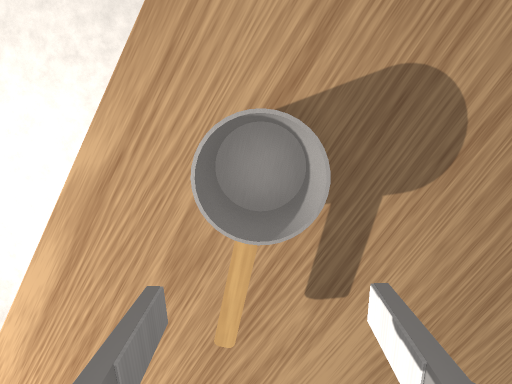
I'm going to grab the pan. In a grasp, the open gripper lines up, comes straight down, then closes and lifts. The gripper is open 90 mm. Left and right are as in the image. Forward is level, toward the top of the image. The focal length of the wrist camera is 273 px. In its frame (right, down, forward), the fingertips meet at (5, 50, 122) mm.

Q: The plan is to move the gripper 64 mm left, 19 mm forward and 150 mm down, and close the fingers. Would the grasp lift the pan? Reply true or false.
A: true

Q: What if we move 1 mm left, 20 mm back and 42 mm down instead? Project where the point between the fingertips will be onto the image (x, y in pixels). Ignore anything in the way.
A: (262, 286)

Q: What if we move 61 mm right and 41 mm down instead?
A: (369, 259)
